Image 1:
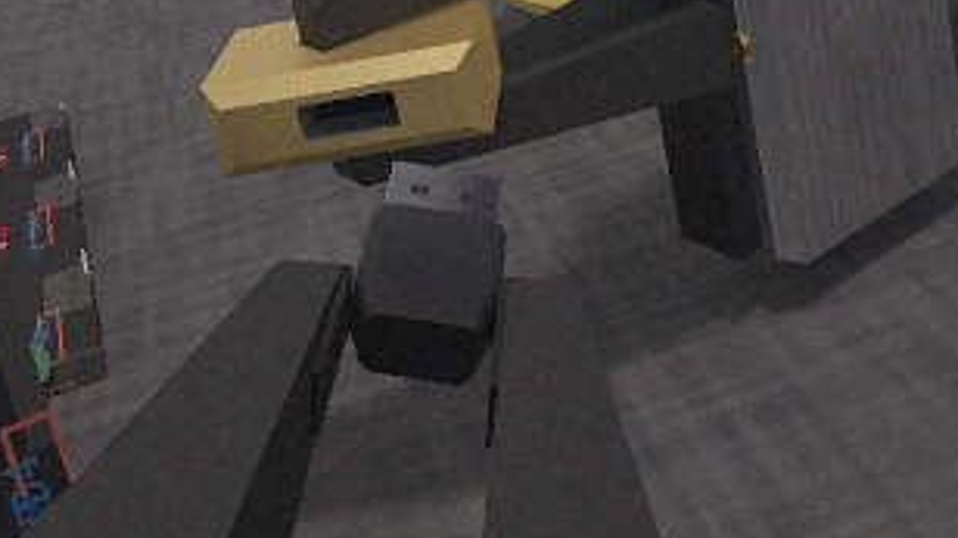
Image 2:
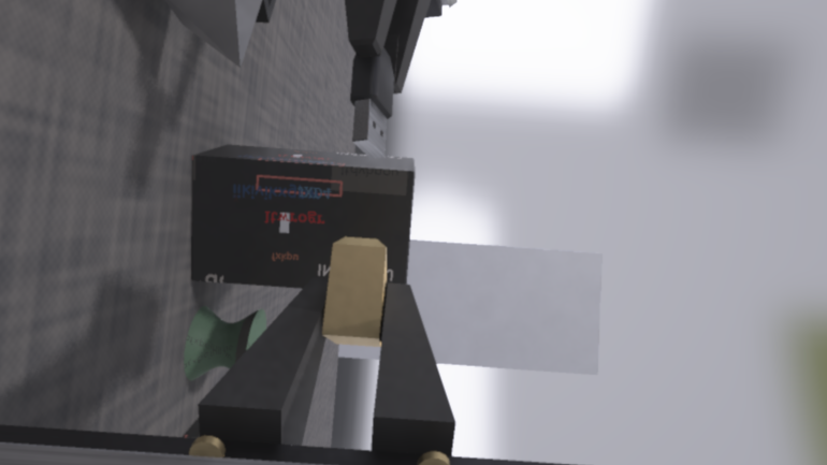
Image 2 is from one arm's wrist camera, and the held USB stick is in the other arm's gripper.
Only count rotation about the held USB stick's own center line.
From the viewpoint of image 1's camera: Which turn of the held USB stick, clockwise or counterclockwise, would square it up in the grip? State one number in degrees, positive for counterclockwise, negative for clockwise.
6
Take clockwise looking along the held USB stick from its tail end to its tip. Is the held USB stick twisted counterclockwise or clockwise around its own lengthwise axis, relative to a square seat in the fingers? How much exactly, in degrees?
6 deg clockwise
